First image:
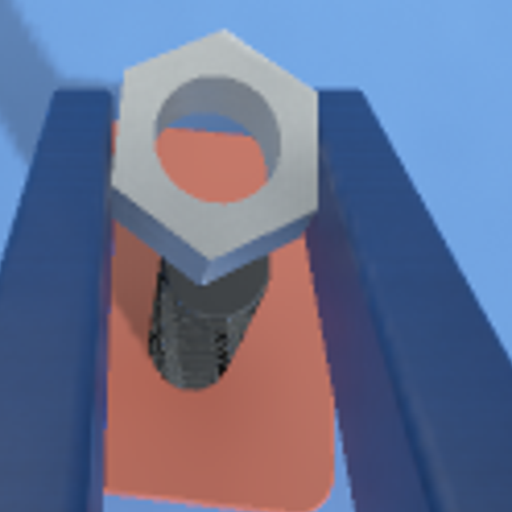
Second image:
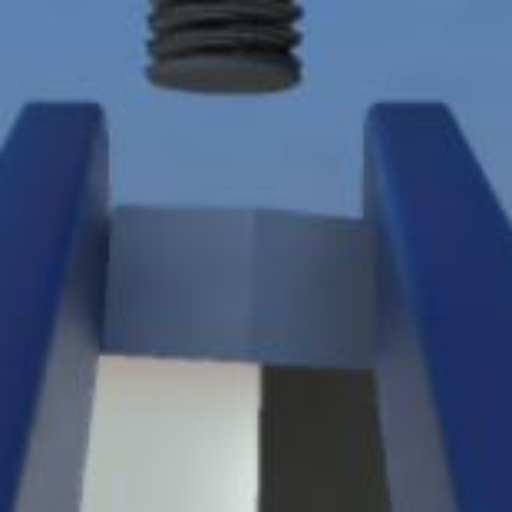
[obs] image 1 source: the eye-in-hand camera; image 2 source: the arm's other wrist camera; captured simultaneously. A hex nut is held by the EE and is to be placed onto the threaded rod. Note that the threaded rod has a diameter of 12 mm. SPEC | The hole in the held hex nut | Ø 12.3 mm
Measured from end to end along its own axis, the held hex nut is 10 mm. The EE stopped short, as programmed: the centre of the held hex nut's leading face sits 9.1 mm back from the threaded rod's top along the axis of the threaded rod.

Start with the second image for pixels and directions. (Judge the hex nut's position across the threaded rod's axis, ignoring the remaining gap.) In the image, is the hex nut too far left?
No
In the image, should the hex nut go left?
Yes
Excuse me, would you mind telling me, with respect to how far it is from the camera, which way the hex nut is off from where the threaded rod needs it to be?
Too far from the camera
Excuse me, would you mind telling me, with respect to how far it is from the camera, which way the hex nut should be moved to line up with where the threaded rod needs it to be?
Nearer the camera
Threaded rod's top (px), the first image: (216,259)
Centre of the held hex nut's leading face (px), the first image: (207,171)
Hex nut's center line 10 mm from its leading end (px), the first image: (217,137)
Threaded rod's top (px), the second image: (223,82)
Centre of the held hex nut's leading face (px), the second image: (238,218)
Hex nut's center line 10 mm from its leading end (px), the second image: (231,358)
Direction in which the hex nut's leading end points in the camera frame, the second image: [0.05, -0.95, 0.31]
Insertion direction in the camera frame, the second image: [0.03, -0.95, 0.31]
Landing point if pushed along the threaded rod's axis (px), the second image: (241,97)
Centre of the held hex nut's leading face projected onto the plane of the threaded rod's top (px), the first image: (201,197)
